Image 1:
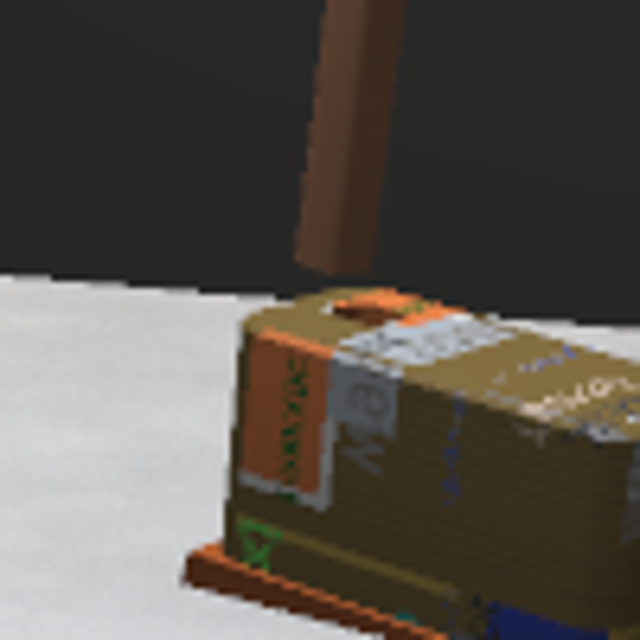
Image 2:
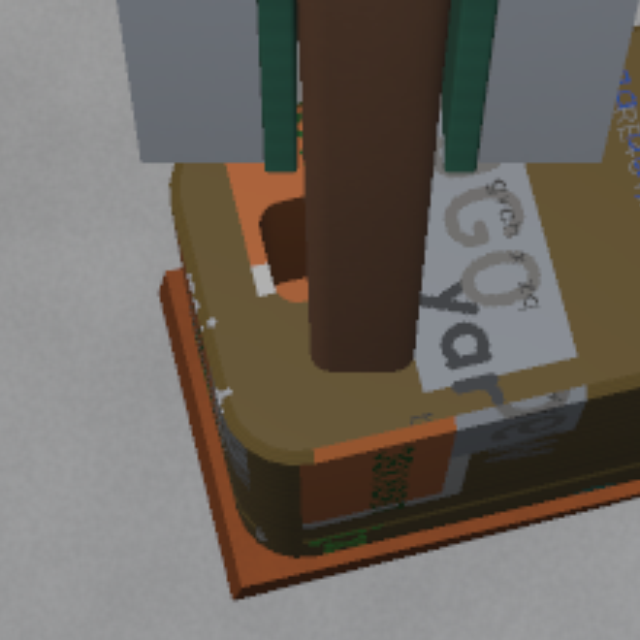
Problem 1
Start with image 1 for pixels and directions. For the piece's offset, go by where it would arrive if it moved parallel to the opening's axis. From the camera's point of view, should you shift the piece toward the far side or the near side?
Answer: The far side
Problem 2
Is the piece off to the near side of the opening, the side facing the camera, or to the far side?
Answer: near
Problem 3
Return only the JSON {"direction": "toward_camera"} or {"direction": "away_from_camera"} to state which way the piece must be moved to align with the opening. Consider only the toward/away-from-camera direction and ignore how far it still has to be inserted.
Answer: {"direction": "away_from_camera"}
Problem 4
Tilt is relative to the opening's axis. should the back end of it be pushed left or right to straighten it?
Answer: left
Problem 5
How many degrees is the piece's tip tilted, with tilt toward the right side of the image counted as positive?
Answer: -1.6°
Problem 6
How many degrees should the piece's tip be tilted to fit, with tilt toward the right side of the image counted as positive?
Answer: 1.6°
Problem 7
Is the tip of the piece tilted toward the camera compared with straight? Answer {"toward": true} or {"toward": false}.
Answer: {"toward": true}
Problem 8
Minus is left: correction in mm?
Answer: 5.4 mm
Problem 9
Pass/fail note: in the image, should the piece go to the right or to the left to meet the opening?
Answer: To the right
